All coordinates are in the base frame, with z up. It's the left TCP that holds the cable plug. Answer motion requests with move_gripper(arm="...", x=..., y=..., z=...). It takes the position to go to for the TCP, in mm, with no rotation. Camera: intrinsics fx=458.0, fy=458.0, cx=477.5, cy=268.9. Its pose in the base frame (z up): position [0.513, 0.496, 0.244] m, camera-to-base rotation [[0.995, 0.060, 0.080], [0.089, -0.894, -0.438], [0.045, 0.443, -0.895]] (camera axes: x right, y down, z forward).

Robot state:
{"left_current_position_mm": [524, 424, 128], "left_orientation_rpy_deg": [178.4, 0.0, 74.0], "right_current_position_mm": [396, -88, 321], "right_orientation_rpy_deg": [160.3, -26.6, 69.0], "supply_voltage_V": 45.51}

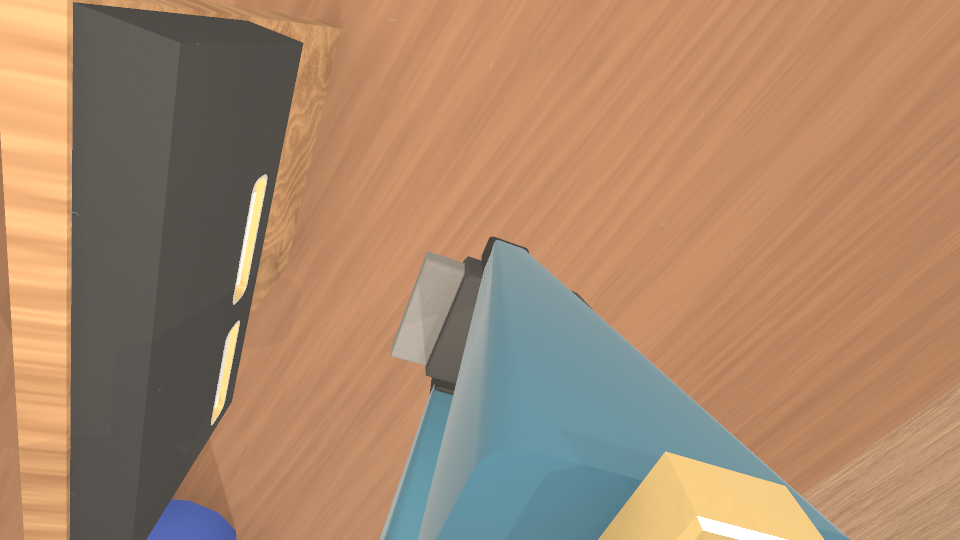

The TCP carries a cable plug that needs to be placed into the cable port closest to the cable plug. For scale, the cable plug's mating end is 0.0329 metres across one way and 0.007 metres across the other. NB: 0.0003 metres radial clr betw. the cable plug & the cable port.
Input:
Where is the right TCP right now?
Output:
[396, -88, 321]
